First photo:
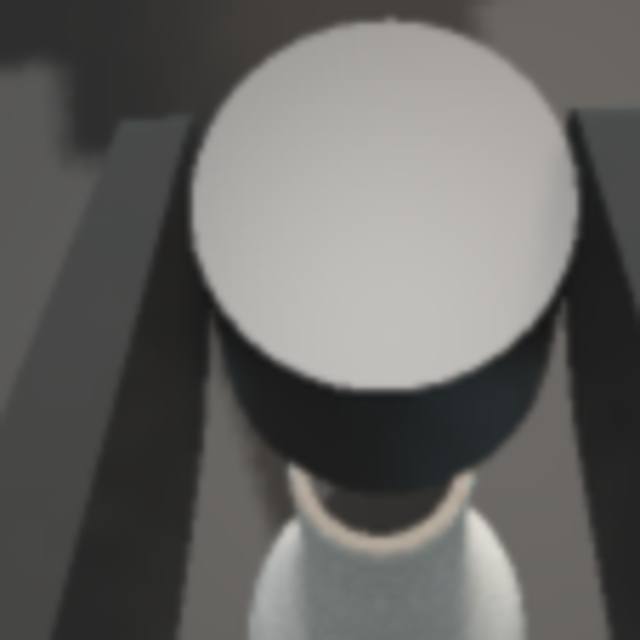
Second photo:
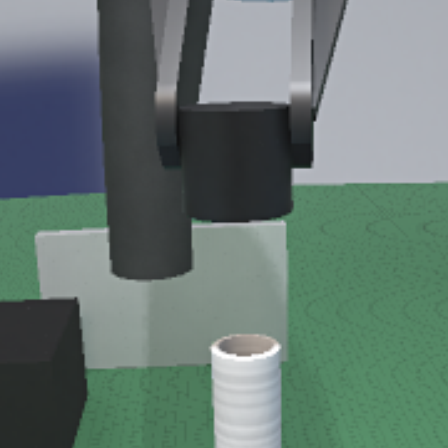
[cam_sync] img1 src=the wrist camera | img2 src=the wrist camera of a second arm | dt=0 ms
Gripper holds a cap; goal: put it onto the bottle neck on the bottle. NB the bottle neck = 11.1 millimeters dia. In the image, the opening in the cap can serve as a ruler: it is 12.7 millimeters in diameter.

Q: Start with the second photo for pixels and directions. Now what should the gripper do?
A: It's lined up and straight, so guide it straight on.
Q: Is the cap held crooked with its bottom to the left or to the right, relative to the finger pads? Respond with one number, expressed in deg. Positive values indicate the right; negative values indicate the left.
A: 0
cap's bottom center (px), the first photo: (387, 322)
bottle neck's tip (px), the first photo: (381, 456)
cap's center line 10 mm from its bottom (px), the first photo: (386, 247)
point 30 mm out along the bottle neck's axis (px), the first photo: (375, 270)
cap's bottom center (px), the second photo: (238, 211)
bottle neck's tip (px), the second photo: (245, 345)
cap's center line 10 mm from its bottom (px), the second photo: (236, 146)
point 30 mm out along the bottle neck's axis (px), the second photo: (240, 158)
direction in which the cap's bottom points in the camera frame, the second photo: [0.03, 0.94, 0.35]
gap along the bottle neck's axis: 21.9 mm
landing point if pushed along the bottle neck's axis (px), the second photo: (242, 346)
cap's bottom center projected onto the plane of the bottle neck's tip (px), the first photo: (389, 449)
